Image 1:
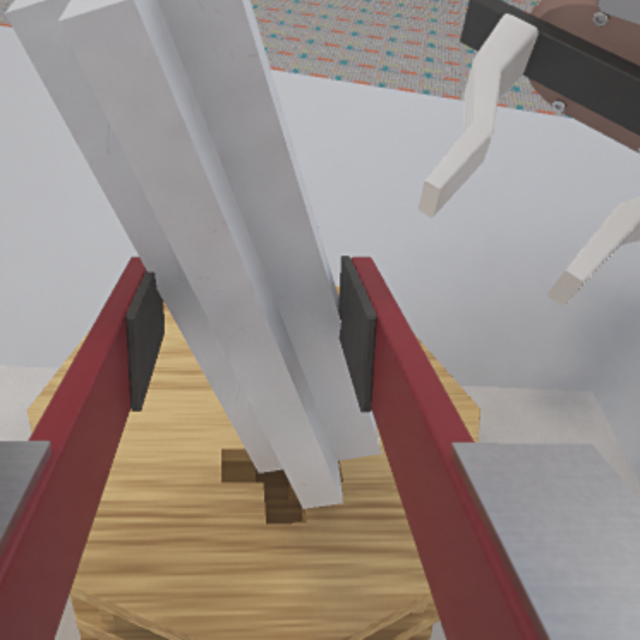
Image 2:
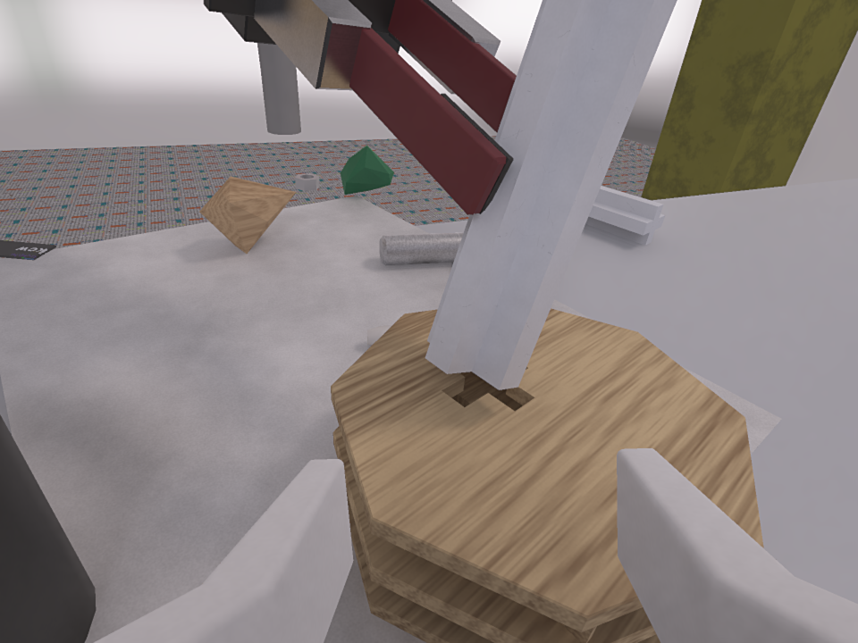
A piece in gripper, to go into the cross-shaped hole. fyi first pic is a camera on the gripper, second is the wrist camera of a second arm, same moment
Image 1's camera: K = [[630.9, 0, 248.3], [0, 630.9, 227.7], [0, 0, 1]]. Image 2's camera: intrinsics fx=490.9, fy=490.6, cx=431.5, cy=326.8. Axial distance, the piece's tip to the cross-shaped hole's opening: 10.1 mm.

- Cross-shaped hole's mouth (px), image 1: [281, 464]
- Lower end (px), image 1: [317, 446]
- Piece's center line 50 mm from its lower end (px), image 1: [265, 323]
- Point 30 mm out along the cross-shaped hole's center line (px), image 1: [291, 395]
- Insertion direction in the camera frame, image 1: [-0.06, 0.79, 0.61]
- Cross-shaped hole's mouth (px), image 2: [486, 378]
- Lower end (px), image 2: [470, 363]
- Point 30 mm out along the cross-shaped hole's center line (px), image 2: [499, 302]
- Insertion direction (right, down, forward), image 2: [-0.07, 0.84, 0.54]
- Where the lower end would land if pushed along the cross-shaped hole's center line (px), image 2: [467, 387]
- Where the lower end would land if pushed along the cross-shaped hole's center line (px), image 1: [313, 467]
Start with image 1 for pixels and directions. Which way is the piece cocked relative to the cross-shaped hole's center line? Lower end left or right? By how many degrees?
Right, 19 degrees
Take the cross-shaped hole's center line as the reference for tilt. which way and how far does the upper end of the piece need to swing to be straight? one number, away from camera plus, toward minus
+6°
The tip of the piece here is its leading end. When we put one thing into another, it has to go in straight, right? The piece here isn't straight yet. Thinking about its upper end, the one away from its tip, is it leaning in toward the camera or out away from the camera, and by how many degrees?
In toward the camera, 6 degrees.
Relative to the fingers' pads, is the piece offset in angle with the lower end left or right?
Right
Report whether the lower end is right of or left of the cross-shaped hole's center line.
Right
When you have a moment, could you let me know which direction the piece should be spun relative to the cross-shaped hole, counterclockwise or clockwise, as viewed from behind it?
Counterclockwise
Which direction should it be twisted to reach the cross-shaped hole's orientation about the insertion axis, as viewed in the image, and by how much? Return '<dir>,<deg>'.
counterclockwise,3
